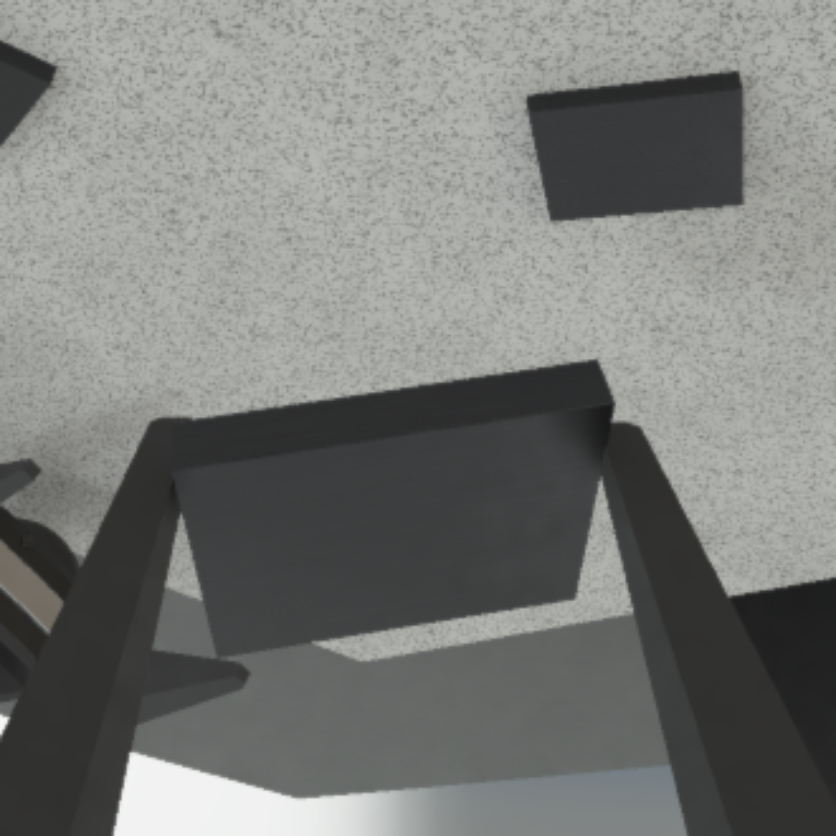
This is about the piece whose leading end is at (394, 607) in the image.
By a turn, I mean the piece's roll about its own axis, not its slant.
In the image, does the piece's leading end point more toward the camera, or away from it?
Away

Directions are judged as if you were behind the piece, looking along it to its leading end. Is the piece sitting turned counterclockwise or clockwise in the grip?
Counterclockwise
